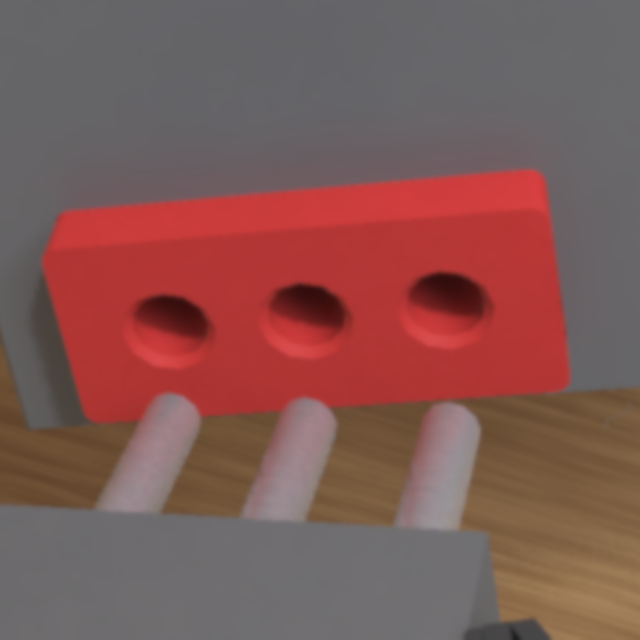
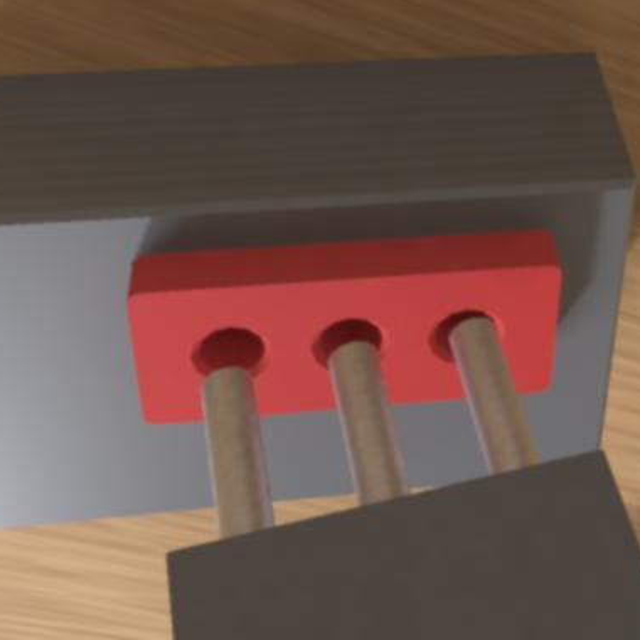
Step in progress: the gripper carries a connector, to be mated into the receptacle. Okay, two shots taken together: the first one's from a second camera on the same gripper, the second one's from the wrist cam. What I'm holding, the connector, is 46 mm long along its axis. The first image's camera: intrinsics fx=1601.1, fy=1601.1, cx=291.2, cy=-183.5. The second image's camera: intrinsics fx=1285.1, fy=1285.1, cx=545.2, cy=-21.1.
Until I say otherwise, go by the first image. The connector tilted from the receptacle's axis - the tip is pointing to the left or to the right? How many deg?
10° right

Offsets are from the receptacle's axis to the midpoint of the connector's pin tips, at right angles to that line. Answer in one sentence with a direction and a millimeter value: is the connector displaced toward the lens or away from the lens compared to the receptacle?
It is displaced 5.1 mm away from the lens.

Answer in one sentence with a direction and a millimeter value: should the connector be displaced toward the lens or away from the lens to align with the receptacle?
It should be displaced 5.1 mm toward the lens.

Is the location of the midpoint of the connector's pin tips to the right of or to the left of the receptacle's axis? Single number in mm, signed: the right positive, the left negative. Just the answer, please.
1.3

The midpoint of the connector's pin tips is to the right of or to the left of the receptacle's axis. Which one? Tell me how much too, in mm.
1.3 mm right

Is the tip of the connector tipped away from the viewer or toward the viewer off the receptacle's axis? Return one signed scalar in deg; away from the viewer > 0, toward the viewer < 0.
4

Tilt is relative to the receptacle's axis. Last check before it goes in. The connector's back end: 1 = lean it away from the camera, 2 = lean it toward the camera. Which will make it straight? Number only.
1

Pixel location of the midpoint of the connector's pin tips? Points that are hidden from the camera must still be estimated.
(309, 422)

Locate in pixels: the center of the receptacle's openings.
(305, 321)

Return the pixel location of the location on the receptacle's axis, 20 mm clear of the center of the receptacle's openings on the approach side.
(282, 504)

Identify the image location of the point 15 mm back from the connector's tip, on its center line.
(259, 552)

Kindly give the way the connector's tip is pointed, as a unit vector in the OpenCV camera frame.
[0.26, -0.30, 0.92]

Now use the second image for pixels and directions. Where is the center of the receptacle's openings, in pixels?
(351, 346)

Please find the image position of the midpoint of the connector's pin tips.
(353, 357)

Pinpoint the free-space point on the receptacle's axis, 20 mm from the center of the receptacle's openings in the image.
(358, 515)

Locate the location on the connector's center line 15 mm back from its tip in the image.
(384, 497)

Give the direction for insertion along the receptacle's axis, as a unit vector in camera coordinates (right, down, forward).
[-0.16, -0.53, 0.83]

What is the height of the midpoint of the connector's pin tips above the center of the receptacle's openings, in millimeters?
6.2

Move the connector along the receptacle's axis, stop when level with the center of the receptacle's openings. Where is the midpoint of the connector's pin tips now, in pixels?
(351, 309)

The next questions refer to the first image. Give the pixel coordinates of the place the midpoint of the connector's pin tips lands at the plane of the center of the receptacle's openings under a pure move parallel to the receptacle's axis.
(314, 369)

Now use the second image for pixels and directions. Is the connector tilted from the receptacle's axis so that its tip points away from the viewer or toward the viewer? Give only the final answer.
toward

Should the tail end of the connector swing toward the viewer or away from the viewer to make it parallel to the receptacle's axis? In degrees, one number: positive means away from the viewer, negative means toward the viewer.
-7
